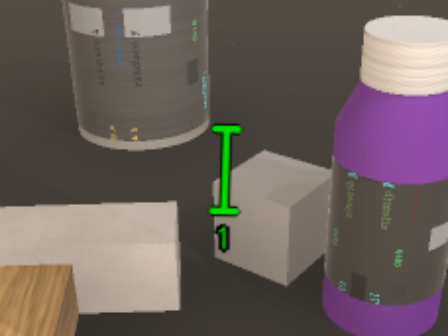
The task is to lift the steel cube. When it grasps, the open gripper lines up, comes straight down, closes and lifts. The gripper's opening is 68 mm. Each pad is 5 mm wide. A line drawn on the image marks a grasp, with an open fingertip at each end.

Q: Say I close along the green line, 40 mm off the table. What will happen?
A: The fingers miss it, and close on air.
